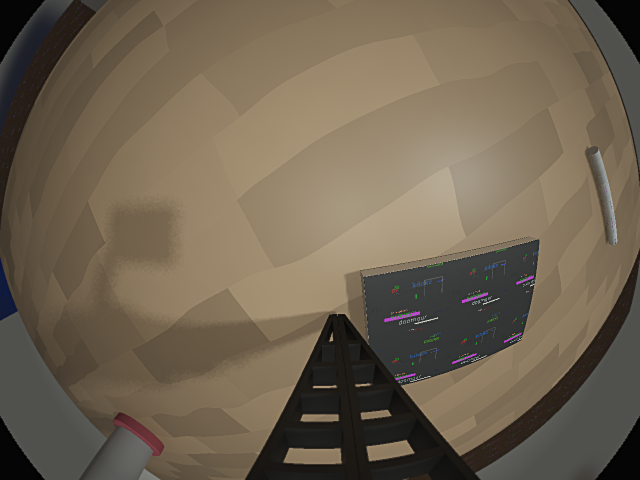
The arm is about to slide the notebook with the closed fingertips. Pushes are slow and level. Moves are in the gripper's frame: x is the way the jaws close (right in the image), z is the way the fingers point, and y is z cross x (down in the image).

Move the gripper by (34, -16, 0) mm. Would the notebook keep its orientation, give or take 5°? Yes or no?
No

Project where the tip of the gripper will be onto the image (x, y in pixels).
(397, 293)

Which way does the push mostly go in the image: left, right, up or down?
right

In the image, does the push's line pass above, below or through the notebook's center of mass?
Above it

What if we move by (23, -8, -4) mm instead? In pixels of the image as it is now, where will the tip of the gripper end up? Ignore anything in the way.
(379, 309)
